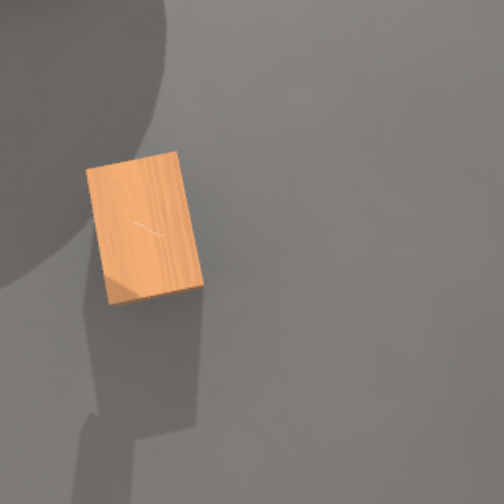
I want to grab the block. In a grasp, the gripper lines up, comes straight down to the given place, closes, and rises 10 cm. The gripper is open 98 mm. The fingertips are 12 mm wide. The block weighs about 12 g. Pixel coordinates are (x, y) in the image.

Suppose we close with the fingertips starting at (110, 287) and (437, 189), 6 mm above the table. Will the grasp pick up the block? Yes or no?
No
